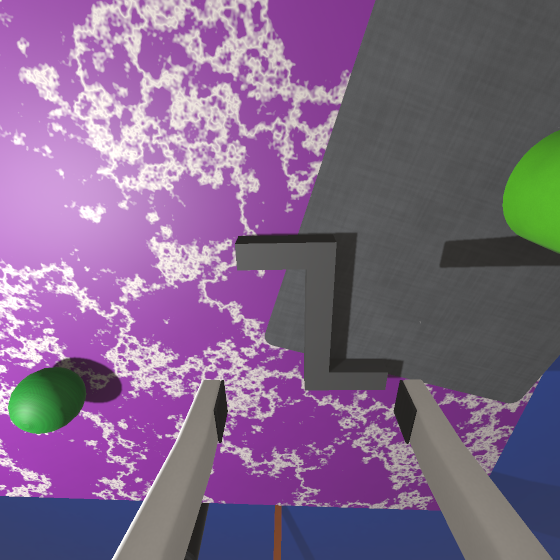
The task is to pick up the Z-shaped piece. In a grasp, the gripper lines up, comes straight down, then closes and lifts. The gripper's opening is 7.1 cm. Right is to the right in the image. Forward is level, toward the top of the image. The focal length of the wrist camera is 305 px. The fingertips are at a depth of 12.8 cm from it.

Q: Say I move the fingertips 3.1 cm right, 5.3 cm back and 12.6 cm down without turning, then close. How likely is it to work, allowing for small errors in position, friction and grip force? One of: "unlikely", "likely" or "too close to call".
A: too close to call

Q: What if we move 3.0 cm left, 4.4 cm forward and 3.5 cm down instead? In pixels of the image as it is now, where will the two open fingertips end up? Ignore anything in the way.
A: (167, 265) and (320, 264)

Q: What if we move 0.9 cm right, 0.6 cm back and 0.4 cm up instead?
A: (248, 414) and (420, 414)

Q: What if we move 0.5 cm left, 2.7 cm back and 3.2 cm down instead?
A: (231, 387) and (360, 387)

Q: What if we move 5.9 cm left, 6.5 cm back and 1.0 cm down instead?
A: (130, 468) and (260, 468)
